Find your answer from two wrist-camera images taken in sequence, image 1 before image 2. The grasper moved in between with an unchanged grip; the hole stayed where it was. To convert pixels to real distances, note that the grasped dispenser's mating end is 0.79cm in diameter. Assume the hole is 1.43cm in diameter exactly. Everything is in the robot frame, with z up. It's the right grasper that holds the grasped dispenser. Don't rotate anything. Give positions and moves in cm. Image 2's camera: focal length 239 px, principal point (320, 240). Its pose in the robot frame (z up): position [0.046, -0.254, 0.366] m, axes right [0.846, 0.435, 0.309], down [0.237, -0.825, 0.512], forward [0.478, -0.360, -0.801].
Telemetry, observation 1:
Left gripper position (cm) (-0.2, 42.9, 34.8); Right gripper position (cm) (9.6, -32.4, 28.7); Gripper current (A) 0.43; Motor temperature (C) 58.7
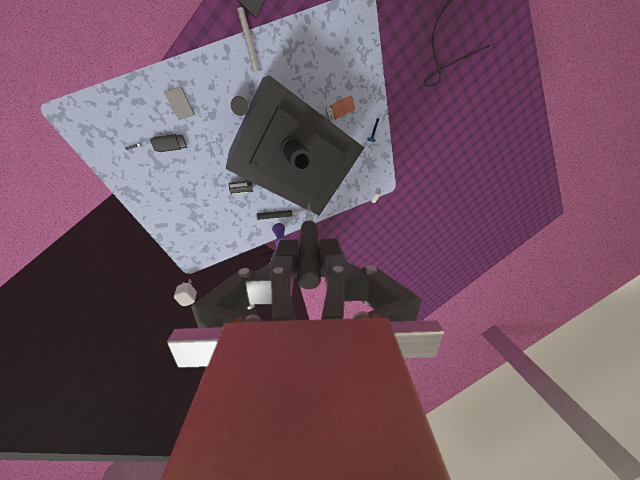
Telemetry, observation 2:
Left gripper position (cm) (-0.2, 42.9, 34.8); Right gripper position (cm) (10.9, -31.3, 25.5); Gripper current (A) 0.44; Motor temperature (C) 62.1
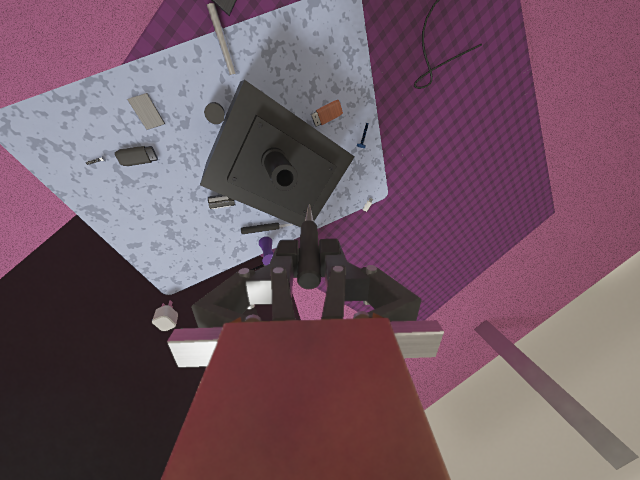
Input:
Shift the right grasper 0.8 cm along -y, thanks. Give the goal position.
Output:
(10.9, -32.1, 25.5)

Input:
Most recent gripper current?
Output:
0.44 A
